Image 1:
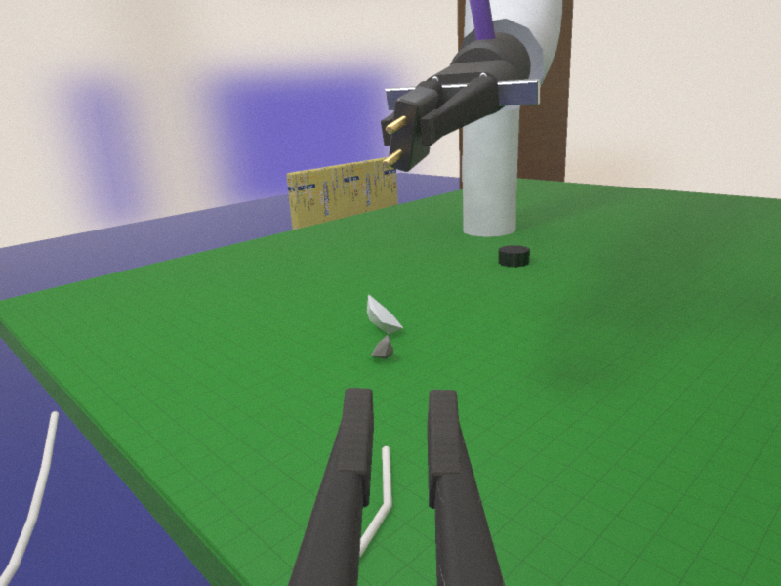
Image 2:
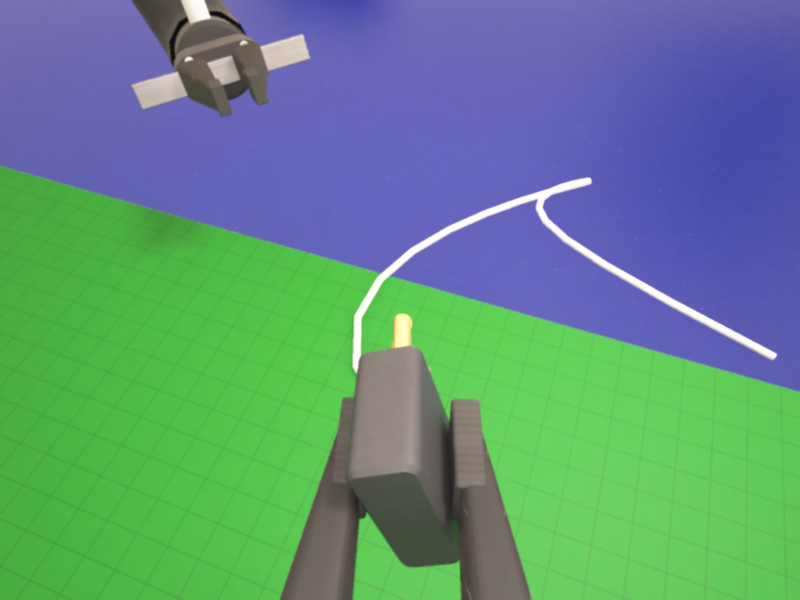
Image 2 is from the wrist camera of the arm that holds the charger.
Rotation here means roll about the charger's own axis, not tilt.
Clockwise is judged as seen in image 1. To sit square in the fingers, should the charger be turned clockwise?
No

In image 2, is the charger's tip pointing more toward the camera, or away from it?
Away

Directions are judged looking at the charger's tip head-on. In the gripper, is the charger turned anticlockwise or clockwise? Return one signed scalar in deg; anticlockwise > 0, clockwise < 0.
-15.9

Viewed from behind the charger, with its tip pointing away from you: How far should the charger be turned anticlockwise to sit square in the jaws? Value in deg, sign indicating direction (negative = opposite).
-15.9

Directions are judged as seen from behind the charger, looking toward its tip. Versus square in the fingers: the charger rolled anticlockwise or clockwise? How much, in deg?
Anticlockwise, 15.9°
